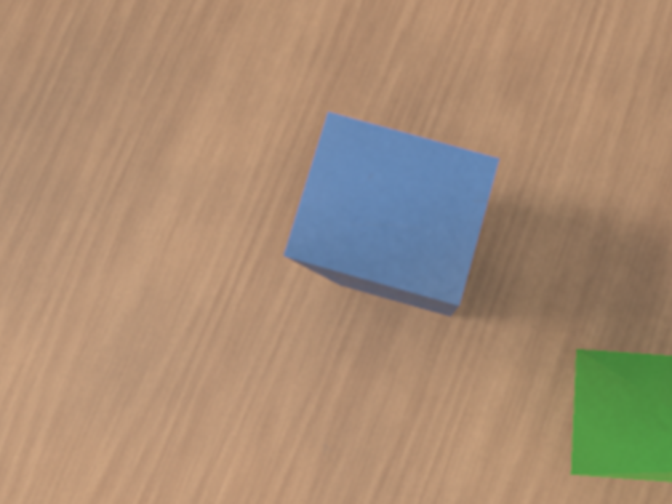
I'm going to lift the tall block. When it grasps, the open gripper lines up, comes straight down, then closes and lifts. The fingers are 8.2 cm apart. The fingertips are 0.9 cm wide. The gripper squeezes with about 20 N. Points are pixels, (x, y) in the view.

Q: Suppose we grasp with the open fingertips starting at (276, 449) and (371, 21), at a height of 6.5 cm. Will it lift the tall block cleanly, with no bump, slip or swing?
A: Yes.
